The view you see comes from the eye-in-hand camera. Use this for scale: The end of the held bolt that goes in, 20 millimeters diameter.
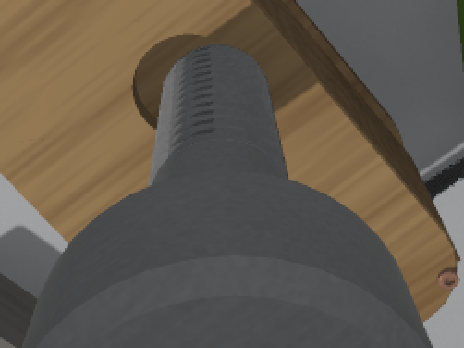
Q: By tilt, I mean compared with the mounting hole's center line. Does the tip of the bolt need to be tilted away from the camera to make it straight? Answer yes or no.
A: no
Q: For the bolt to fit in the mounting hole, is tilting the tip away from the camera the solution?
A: No
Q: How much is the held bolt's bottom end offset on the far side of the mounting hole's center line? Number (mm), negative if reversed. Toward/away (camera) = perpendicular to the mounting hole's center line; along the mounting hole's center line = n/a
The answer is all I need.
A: 0.5
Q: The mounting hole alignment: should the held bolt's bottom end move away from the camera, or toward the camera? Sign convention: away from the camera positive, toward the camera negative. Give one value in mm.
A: -0.5
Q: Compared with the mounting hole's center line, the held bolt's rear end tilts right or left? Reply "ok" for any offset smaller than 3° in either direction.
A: ok
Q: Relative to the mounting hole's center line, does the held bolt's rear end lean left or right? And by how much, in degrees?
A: Right, 1.3°
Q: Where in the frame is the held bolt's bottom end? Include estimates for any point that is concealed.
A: (216, 93)
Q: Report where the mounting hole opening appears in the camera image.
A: (189, 88)
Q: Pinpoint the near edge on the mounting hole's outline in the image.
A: (192, 34)
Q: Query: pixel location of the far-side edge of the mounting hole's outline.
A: (185, 140)
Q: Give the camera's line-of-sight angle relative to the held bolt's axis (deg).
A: 21.5°
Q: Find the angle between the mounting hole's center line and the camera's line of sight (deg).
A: 23.1°
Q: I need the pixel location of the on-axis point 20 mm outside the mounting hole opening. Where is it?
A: (183, 138)
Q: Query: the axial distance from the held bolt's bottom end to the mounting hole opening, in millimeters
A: 0.5 mm
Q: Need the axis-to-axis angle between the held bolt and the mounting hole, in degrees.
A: 2.3°
